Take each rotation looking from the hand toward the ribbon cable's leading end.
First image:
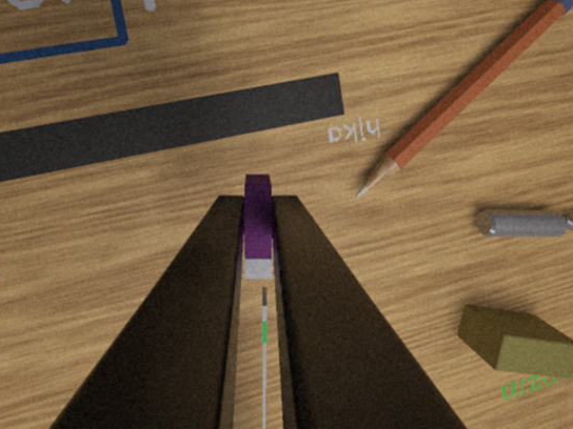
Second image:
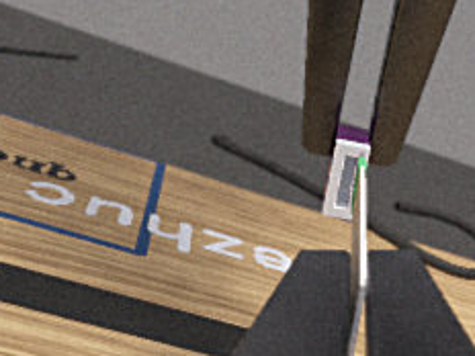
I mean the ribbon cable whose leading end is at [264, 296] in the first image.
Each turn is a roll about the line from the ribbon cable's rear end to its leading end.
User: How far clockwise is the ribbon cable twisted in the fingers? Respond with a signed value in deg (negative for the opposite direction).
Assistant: 9
